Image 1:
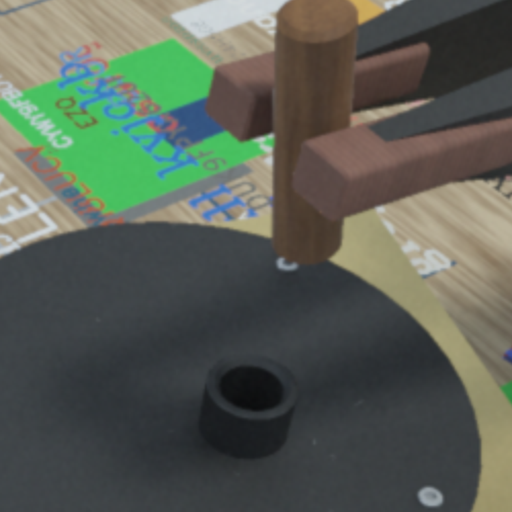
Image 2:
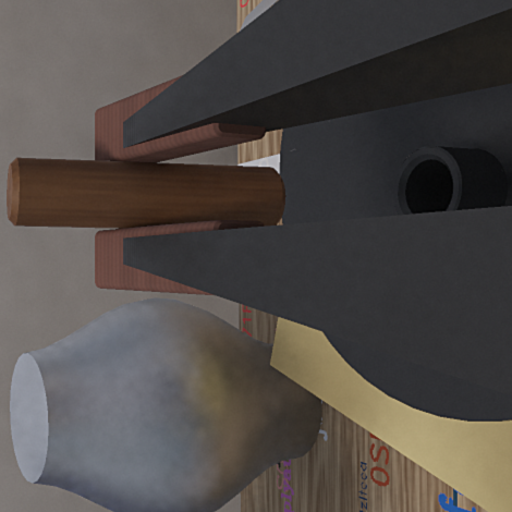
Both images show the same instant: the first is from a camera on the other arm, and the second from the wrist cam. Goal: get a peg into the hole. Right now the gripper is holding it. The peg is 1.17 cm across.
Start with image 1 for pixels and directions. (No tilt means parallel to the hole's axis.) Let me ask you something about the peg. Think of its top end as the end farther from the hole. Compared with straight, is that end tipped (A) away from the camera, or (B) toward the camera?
B

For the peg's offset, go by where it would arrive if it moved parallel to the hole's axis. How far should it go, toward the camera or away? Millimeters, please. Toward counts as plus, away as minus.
-0.9 mm

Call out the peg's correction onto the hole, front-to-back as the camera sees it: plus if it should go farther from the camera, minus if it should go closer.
+0.9 mm

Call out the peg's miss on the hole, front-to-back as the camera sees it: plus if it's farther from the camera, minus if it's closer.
-0.9 mm

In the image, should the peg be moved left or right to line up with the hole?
Left

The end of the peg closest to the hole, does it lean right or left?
It leans right.
